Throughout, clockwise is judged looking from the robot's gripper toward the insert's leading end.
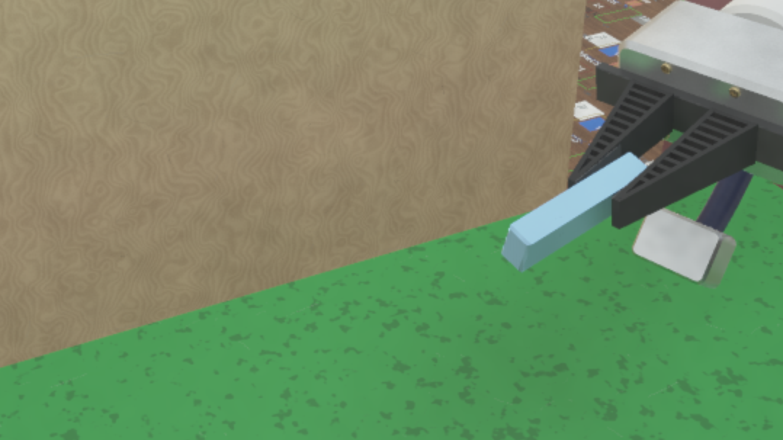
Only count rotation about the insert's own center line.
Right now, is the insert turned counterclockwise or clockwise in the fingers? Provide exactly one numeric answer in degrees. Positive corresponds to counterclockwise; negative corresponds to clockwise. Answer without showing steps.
18
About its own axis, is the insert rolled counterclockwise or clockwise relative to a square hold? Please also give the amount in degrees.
18° counterclockwise
